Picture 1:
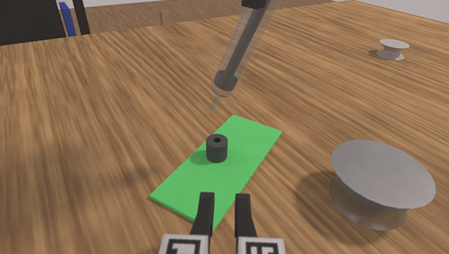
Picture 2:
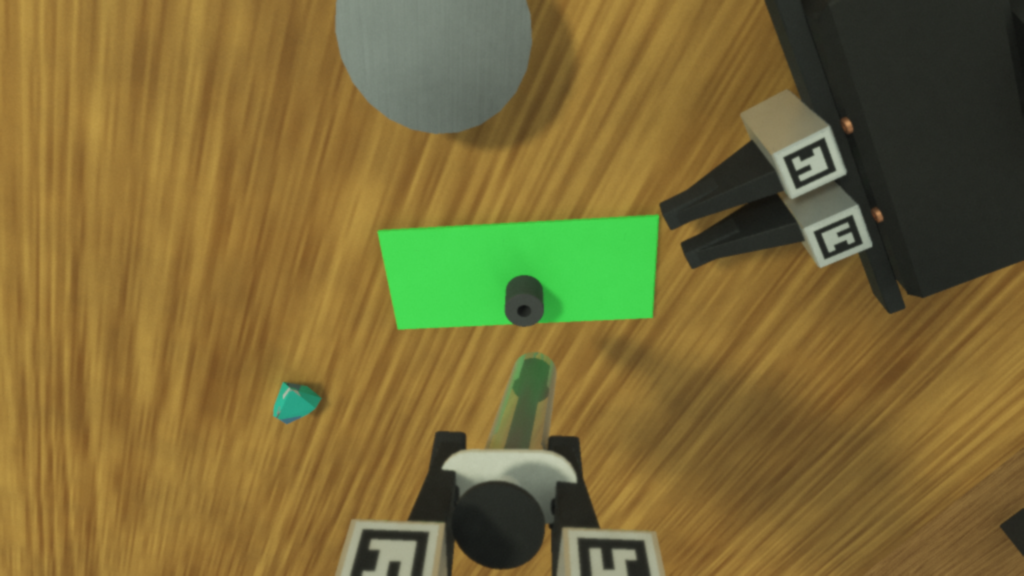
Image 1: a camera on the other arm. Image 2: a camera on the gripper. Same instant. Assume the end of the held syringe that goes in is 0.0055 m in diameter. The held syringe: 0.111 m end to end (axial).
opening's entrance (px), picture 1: (217, 140)
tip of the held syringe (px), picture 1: (211, 109)
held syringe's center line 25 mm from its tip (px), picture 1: (225, 81)
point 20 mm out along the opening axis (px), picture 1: (217, 118)
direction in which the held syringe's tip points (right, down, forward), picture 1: [-0.38, 0.68, 0.62]
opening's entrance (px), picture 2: (524, 311)
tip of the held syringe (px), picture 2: (538, 357)
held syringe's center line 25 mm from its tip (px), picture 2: (533, 379)
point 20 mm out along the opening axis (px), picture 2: (523, 339)
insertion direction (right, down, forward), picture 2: [0.02, -0.52, 0.85]
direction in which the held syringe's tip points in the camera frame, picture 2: [0.12, -0.19, 0.98]
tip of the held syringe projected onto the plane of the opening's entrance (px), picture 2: (537, 313)
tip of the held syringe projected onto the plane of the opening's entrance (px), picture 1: (211, 143)
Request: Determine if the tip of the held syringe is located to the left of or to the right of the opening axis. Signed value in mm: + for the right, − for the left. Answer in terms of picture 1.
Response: -4.2
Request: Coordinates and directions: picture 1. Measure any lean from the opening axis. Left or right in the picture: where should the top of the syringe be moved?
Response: Left
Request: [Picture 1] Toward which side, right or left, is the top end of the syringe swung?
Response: right
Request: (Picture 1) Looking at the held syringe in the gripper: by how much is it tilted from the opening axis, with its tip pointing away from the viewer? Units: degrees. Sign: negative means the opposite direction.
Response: 7.5
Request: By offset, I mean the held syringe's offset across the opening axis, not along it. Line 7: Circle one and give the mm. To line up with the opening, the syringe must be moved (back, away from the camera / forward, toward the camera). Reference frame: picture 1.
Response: Back, away from the camera, 3.8 mm
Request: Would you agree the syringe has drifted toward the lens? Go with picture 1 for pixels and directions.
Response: Yes
